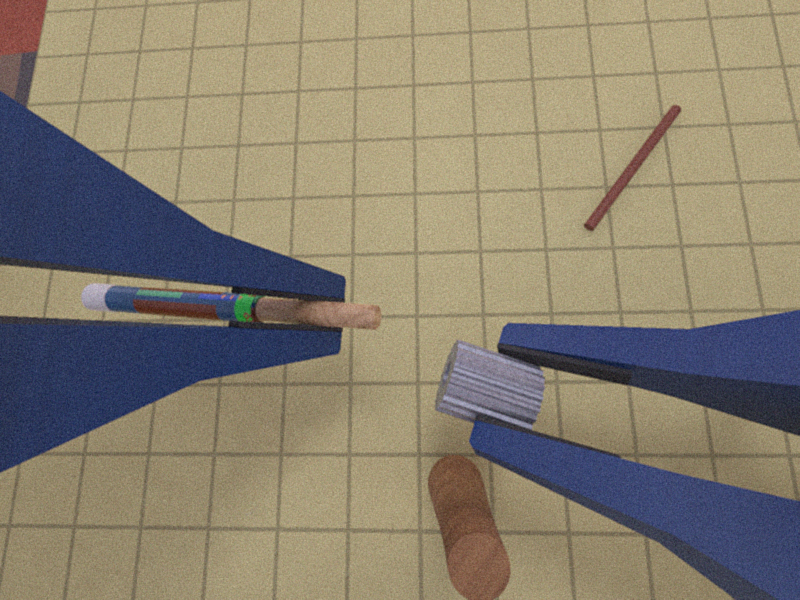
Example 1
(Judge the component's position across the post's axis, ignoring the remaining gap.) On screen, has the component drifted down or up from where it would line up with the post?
Down
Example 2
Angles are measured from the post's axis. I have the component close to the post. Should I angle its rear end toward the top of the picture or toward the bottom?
Top
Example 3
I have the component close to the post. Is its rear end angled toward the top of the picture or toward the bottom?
Bottom
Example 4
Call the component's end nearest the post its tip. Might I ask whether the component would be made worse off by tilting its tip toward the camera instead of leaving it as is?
Yes
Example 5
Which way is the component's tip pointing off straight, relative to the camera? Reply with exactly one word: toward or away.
toward
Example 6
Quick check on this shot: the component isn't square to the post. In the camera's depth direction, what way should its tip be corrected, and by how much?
Away from the camera, 17°
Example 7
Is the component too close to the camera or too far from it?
Too far
